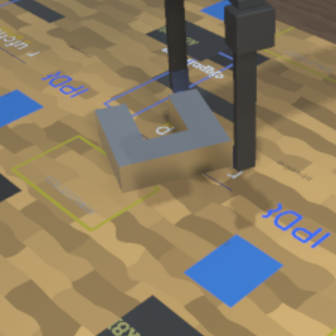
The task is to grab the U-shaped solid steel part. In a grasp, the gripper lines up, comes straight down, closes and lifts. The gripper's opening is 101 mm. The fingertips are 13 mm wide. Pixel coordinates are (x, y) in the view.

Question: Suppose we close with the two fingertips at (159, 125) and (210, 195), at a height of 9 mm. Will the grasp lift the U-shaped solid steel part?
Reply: Yes
